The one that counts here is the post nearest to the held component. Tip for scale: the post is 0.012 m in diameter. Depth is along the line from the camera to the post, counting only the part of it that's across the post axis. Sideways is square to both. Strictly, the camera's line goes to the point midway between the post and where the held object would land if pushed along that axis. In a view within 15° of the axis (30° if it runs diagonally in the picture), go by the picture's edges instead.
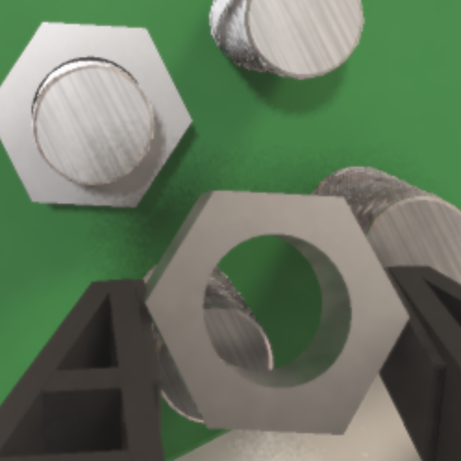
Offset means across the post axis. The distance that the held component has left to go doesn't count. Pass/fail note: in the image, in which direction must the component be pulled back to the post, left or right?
Left
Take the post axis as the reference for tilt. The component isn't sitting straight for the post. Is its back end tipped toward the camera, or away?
Toward
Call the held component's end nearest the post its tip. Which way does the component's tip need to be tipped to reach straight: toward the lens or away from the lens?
Toward the lens, by 10.8°.
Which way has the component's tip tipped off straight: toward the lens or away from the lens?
Away from the lens, by 10.8°.
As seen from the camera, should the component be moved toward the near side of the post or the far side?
far
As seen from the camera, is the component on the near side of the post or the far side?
near
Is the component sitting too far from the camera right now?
No
